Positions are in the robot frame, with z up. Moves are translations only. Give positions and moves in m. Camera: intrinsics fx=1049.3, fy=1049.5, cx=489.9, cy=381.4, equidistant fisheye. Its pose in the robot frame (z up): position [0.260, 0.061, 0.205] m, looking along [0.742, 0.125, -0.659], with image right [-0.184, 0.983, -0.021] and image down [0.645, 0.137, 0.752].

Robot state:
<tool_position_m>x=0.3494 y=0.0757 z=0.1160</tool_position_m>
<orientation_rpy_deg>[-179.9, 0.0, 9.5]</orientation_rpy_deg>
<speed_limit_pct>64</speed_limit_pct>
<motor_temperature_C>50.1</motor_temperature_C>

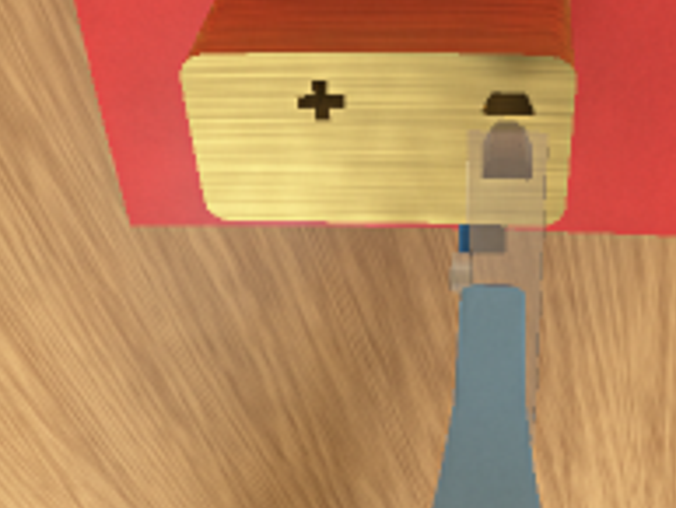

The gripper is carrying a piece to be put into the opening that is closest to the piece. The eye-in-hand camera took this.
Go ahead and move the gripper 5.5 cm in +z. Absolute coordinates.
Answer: x=0.3494 y=0.0757 z=0.1710

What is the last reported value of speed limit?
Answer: 64%

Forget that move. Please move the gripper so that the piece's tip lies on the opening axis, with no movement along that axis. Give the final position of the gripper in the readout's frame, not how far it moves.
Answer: x=0.3495 y=0.0759 z=0.1160
